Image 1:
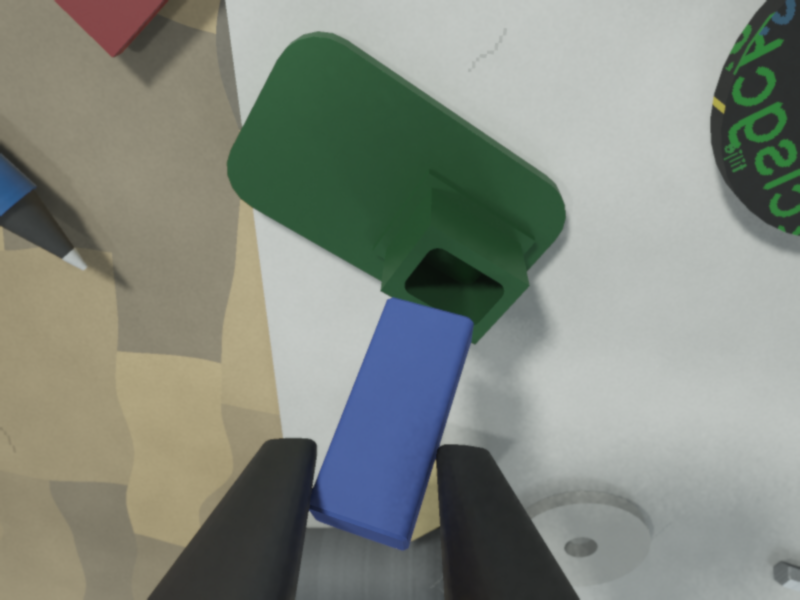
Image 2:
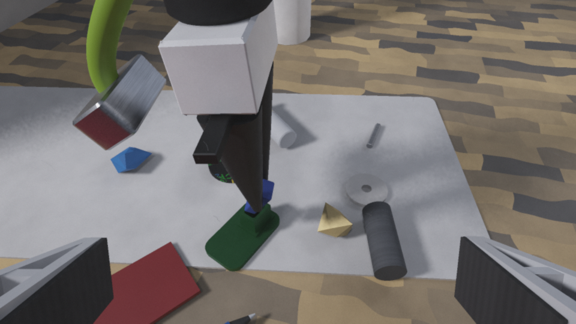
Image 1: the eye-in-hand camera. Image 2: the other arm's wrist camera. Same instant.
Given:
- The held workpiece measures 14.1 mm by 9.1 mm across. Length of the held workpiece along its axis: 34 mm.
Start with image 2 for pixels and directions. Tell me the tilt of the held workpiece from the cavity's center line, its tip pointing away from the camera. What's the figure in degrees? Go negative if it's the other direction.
+22
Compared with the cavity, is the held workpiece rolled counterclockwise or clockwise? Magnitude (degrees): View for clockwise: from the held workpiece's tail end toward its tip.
counterclockwise, 30°
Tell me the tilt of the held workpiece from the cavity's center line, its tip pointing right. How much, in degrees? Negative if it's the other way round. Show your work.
Tip at (251,204)
30 mm back along its center line: (265,191)
If it were straight, that would be at (248,178)
The difference has a component of 15.3 px right
At about 1.43 px/mm, that's 15.3 / 1.43 = 10.7 mm
Its tail end leans asin(10.7 / 30) = 21° that way, so its tip points left
Final answer: -21
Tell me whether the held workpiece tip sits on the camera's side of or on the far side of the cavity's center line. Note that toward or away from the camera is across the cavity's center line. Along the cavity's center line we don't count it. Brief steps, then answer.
Image 2: tip at (251,204), cavity at (254,208)
Image 1: tip at (430,320), cavity at (454,288)
Let g be the gap along the axis, d the offset away from image 2's camera, and s the offset to the right in image 2
s ≈ -2.0 mm
In image 2 it looks 3.9 mm out along the axis: 0.61 g + 0.8 d = 3.9
In image 1 it looks -4.0 mm across the axis (right is positive): 0.99 d + 0.15 s = -4.0
Solving: g = 11.3 mm, d = -3.7 mm
Final answer: camera's side
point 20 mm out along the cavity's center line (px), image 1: (456,361)
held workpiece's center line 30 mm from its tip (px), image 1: (366,503)
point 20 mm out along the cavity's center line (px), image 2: (252,192)
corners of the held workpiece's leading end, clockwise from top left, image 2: (248,194), (258,198), (254,213), (244,210)
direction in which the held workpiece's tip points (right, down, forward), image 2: [-0.40, 0.40, 0.82]
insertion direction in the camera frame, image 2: [0.01, 0.70, 0.71]
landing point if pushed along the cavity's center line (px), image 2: (252,212)
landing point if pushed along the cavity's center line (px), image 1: (431,282)
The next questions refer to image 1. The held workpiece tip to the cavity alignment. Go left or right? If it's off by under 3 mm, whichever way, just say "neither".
right
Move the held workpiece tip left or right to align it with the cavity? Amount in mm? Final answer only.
right, 4.0 mm
